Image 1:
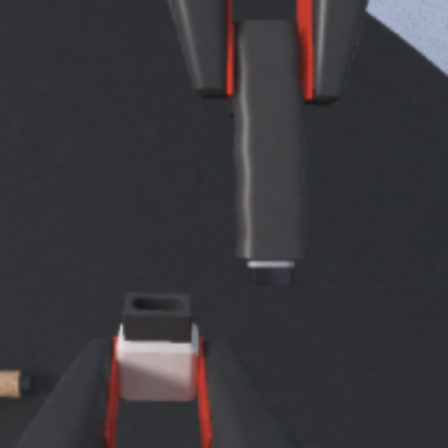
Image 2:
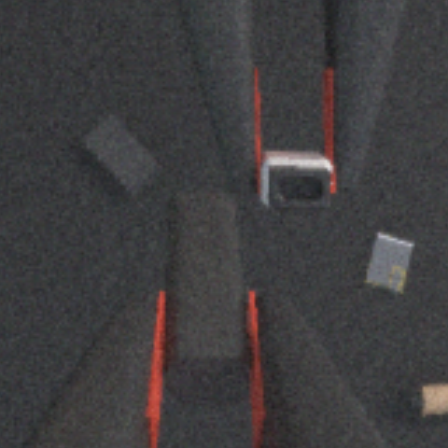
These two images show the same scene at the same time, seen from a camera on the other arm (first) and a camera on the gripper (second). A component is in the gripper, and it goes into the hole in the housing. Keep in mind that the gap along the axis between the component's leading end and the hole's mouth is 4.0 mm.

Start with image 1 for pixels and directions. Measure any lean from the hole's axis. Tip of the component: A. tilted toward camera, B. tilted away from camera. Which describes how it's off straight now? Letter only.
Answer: A
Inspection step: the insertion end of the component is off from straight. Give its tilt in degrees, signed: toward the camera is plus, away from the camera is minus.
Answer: 20°
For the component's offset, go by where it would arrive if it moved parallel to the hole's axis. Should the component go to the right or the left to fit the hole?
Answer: It should go to the left.
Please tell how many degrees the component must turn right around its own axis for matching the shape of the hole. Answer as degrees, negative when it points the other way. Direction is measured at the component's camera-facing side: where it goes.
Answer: +4
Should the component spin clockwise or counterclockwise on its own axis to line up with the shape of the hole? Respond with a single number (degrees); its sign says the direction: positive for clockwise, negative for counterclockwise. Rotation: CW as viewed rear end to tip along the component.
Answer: -4
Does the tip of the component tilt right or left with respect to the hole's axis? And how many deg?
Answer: right, 4°
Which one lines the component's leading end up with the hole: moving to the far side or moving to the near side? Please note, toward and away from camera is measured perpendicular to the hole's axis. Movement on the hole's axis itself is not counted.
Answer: near side
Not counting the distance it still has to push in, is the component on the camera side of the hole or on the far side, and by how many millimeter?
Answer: On the far side, 4.9 mm.
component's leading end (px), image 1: (271, 283)
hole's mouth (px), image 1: (158, 302)
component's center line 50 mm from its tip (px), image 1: (265, 60)
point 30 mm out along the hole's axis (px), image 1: (158, 168)
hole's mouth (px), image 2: (300, 189)
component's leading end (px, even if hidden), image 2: (199, 203)
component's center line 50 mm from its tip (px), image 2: (206, 351)
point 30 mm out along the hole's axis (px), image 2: (318, 218)
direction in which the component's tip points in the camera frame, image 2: [-0.02, -0.66, 0.75]
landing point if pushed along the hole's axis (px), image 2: (200, 200)
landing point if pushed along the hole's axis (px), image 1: (269, 299)
